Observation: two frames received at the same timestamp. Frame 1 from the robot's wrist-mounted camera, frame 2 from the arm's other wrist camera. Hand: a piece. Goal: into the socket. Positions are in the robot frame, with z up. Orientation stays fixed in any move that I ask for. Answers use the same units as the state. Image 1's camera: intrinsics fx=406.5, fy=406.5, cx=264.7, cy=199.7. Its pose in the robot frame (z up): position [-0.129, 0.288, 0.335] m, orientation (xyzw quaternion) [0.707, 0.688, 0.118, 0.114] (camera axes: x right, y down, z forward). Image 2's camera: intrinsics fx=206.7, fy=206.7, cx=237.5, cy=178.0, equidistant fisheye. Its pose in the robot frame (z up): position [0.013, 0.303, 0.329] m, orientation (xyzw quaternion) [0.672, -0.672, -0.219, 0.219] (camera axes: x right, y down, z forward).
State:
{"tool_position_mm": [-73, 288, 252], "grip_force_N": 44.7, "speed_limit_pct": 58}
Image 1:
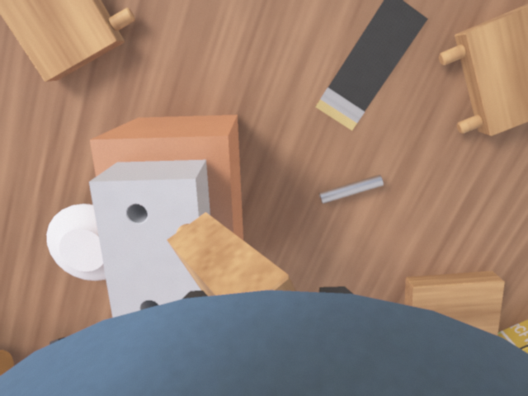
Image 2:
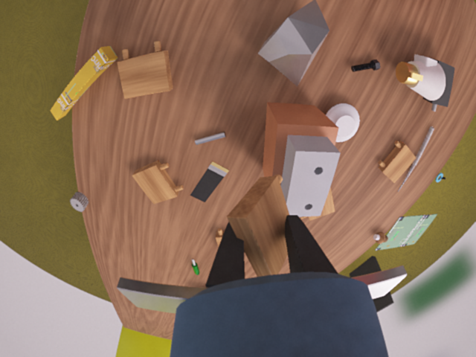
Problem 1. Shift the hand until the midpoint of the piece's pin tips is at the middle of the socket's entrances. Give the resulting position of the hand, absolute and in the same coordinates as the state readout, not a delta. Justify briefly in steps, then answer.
Now at [-73, 288, 252]
Move by [0, -22, -9]
x: -73 + 0 = -73
y: 288 - 22 = 266
z: 252 - 9 = 243
Answer: [-73, 266, 243]
